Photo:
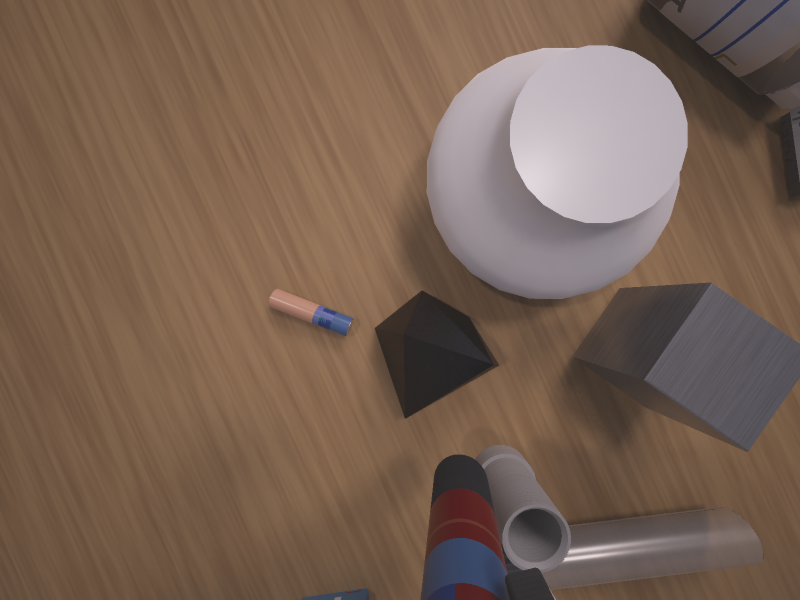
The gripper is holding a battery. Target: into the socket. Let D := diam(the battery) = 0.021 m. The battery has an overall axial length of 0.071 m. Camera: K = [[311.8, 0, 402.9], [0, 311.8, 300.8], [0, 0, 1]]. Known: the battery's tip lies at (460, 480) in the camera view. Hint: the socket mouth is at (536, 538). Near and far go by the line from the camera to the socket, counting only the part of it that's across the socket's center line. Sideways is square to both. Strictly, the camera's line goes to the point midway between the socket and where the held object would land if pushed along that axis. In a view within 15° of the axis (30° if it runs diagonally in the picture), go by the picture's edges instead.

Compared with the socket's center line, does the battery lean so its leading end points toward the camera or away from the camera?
Away
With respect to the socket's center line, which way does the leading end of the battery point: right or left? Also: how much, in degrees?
Right, 7°
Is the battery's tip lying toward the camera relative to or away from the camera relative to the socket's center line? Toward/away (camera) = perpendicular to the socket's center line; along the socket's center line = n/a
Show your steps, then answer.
Leading end at (460, 480), socket at (536, 538)
Gap along the axis ≈ 1.6 mm
Pushed straight in, it lands at (459, 478)
Its miss has a component of 86.8 px toward the camera
Scale that way ≈ 2.5 px/mm
Offset = 86.8 / 2.5 = 34.7 mm
So: Toward
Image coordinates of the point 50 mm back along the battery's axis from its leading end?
(466, 595)
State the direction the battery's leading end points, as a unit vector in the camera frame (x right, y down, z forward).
[0.15, 0.03, 0.99]
